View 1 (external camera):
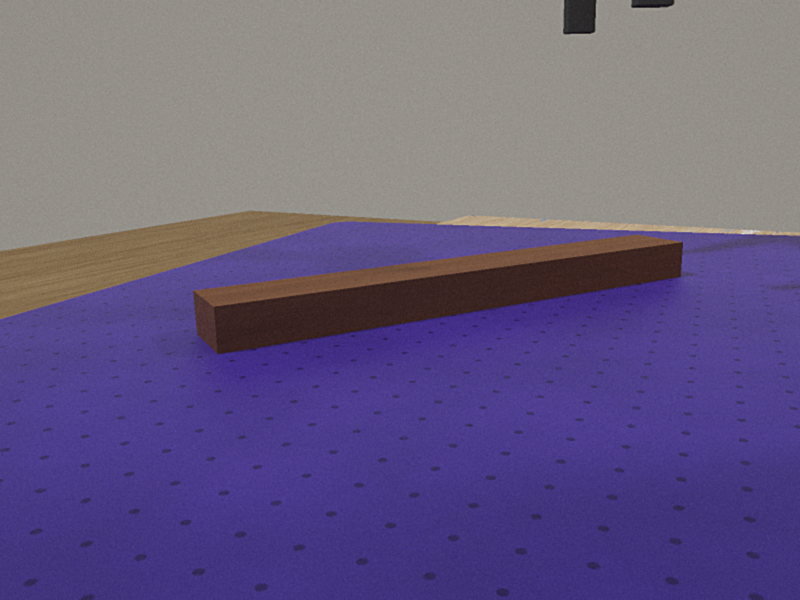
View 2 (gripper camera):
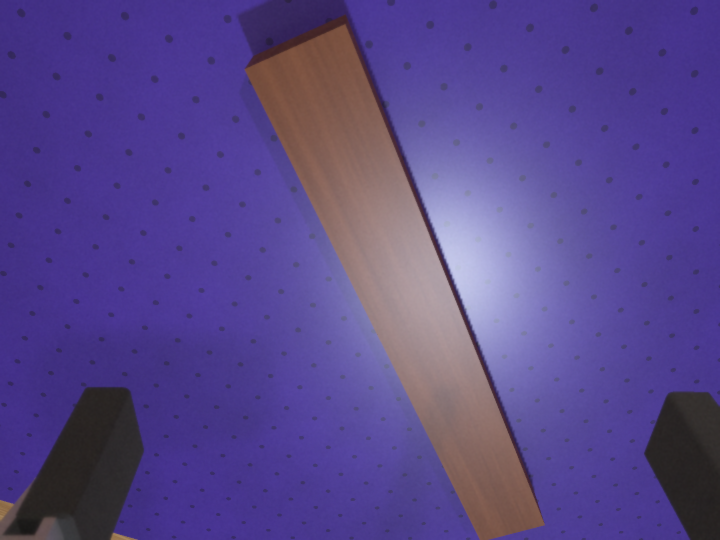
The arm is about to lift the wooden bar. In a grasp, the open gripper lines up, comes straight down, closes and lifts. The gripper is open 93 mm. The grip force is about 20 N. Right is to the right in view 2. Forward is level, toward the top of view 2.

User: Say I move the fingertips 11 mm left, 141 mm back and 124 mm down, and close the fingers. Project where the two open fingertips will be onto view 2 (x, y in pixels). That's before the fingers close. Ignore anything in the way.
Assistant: (251, 444) and (445, 445)

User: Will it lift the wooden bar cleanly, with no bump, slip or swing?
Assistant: No.

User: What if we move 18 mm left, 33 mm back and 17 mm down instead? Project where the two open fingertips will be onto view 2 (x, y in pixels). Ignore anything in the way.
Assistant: (108, 471) and (508, 473)

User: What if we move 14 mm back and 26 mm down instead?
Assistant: (185, 380) and (588, 383)
